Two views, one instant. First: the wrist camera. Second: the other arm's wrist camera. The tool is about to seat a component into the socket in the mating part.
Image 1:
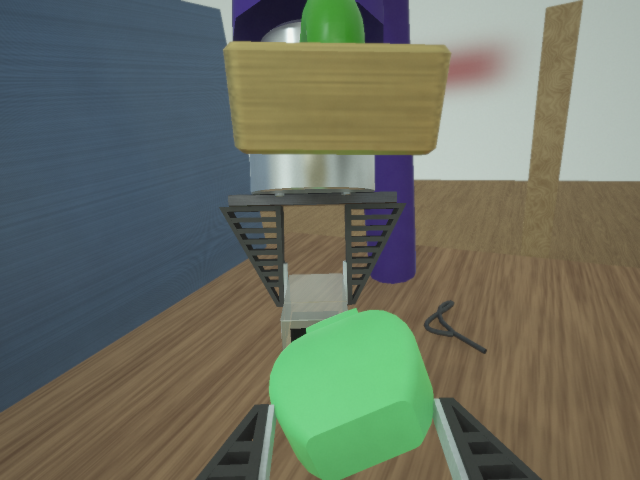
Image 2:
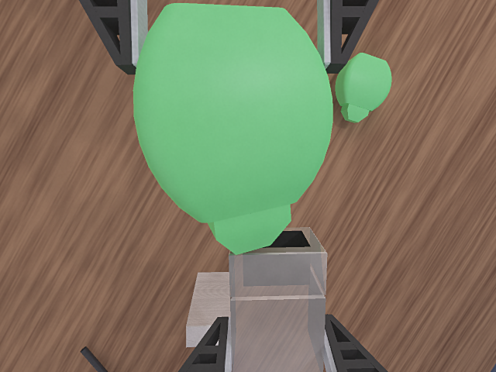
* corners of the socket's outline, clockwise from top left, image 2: (243, 231), (301, 230), (310, 246), (242, 248)
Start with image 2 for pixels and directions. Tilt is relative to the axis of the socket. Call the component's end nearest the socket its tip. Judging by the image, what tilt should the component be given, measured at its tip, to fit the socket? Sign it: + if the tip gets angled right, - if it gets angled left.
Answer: -4.7°
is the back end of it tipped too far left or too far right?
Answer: left
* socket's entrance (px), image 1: (315, 342)
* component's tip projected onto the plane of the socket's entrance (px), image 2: (249, 253)
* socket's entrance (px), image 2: (274, 238)
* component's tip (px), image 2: (249, 244)
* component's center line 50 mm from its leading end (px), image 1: (356, 407)
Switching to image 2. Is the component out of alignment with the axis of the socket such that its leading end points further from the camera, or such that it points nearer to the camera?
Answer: further
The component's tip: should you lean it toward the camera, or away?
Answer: toward
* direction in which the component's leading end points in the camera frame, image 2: [0.09, 0.96, 0.25]
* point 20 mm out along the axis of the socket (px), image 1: (315, 373)
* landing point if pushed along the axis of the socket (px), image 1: (334, 320)
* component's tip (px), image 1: (335, 323)
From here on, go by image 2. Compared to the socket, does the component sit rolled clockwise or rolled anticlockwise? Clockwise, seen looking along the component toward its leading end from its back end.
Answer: anticlockwise
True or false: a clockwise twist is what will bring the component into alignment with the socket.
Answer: True
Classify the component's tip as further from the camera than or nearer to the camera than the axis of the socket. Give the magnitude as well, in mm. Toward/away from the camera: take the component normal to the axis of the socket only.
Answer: nearer, 11.7 mm
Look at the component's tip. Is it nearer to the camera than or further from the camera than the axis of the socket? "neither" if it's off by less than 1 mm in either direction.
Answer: nearer
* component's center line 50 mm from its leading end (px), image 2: (230, 71)
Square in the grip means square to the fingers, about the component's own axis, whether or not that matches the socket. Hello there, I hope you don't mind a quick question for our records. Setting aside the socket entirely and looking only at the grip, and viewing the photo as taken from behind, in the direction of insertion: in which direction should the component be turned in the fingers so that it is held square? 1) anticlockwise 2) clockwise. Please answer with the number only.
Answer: 2
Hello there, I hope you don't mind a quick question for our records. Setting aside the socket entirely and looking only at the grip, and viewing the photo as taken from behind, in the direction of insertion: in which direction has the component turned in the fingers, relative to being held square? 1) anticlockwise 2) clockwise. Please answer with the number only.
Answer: 1
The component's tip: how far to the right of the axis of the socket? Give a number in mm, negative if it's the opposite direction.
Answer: -8.3
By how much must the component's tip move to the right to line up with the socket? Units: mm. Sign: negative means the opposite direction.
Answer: 8.3
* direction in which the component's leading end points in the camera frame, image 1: [-0.12, -0.23, 0.97]
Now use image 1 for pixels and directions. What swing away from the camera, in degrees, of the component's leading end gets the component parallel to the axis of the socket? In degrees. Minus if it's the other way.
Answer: -5.5
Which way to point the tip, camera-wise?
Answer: Toward the camera.
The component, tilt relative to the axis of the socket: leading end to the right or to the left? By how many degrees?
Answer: left, 4.9°
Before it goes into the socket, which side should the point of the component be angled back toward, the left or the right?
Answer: It should be angled back toward the right.
